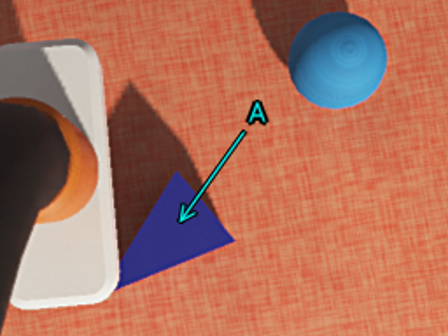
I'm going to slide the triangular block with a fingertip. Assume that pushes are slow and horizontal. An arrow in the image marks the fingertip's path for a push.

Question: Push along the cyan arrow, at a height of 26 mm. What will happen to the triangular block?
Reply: It slides along with almost no turn.

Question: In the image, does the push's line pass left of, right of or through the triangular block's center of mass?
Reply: Through it

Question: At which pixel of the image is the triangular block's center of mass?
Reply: (170, 234)

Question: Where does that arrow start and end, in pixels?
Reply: From (243, 132) to (180, 220)
